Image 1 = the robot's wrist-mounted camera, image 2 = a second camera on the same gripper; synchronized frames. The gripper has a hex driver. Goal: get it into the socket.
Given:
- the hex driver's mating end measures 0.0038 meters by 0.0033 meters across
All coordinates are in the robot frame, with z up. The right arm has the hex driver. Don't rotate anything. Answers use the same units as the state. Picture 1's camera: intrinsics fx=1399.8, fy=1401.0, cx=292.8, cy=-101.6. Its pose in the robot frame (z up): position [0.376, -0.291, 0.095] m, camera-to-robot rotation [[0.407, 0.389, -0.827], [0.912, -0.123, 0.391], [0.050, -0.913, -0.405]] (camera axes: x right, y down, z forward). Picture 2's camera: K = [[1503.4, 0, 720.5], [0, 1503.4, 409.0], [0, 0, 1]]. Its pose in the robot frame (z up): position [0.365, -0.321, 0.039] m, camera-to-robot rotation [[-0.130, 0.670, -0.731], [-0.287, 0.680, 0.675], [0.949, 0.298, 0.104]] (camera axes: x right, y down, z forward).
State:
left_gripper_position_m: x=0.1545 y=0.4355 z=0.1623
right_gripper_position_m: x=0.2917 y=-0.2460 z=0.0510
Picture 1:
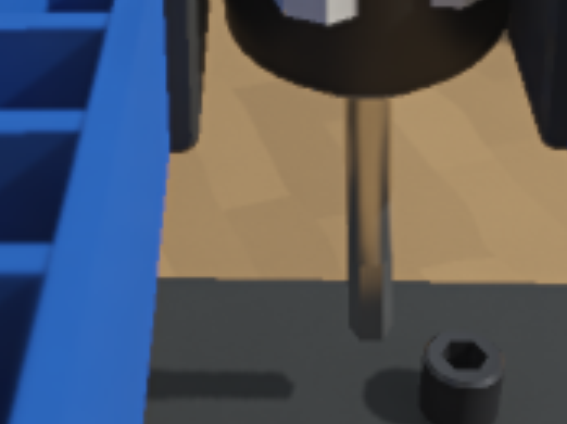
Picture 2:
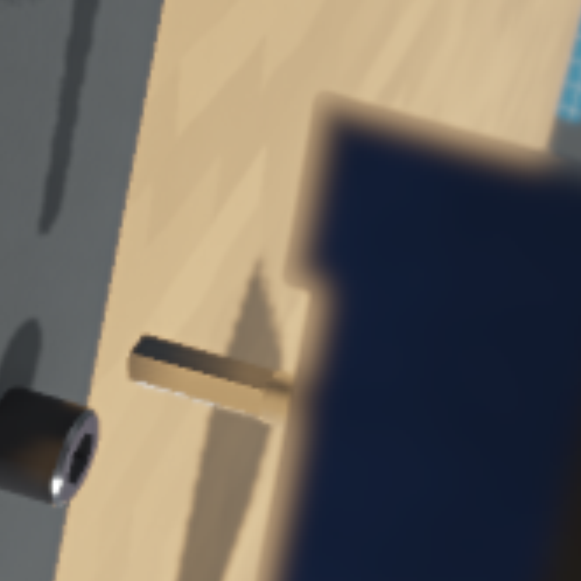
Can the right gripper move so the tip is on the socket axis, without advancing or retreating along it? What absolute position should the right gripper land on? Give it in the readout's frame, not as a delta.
x=0.2955 y=-0.2384 z=0.0510
